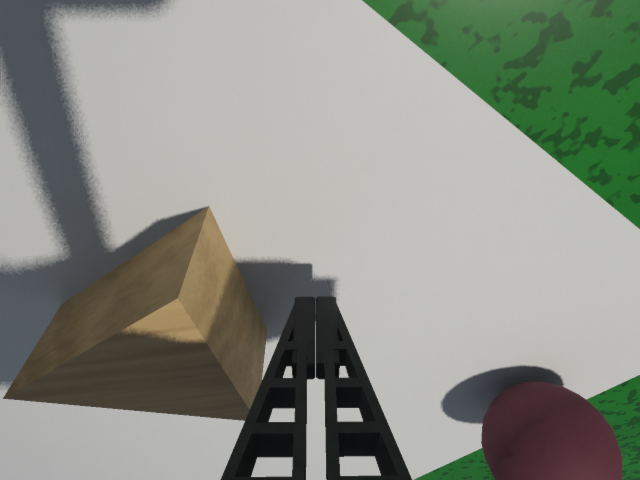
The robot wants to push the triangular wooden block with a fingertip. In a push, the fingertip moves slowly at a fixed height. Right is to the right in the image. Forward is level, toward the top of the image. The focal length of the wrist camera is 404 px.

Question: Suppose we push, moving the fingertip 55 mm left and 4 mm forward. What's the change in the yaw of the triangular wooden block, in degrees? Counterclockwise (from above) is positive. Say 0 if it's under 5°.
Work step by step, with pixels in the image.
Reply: The push goes from [315, 303] to [152, 297].
In the image, it goes mostly left.
The center of mass is at [164, 328].
The push's line passes above the center of mass.
Pushing left, above the center of mass, turns it counterclockwise.
Answer: 31

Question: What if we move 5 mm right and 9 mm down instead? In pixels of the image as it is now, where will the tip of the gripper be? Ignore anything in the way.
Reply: [328, 284]

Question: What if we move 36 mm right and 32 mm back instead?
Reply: [407, 356]

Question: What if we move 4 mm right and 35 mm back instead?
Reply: [326, 361]

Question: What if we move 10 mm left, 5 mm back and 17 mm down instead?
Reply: [288, 278]
